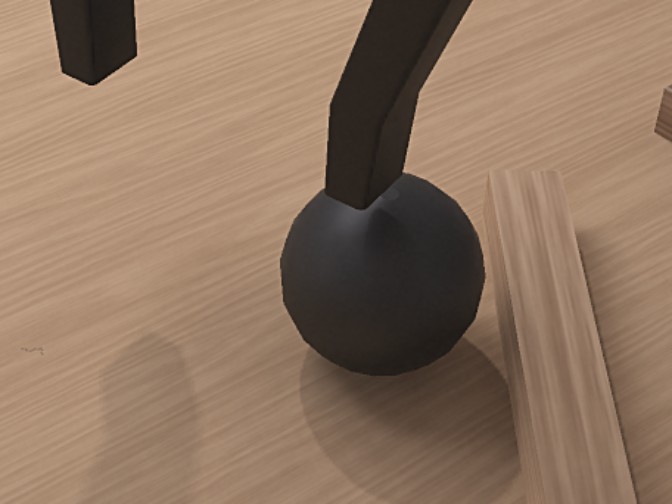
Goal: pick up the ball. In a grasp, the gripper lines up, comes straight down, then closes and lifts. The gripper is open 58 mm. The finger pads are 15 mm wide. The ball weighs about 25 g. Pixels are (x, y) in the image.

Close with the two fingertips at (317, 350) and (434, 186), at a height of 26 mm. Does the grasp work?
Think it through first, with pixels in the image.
Way in: clear.
The fingers overlap it by 17 mm from their tips.
Width at the pads: 41 mm
Once gripped, the pads press on it about 10° from head-on.
Weight: about 25 g
Center of mass: (382, 273), 0 mm horizontally from the middle of where it's gripped
The pads can hold that.
Answer: Yes
